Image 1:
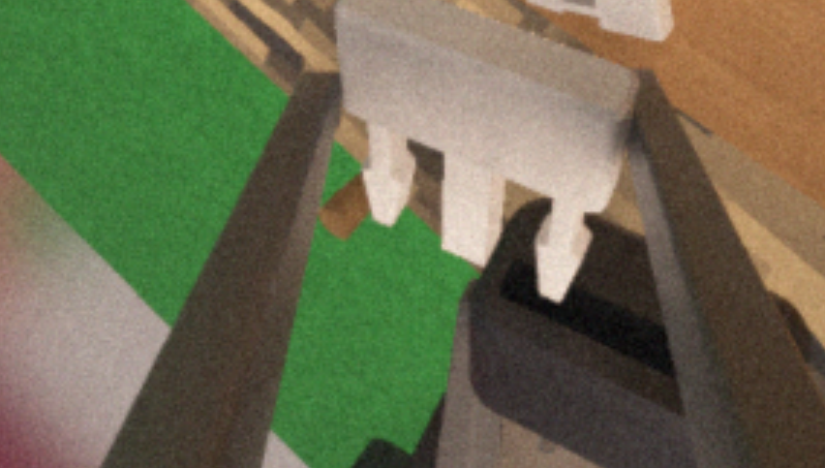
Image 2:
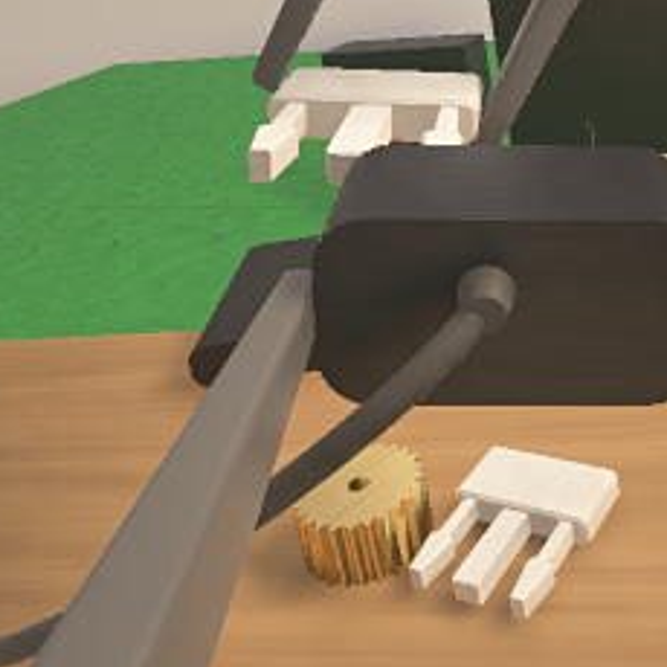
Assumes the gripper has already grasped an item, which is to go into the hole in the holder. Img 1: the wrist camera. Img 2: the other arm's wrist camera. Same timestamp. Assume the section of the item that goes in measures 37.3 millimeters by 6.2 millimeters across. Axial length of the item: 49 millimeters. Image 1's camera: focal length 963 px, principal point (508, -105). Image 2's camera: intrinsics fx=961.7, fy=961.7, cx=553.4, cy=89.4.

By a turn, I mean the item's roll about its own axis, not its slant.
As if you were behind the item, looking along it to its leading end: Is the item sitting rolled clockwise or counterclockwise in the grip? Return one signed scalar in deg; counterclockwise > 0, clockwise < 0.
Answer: -25
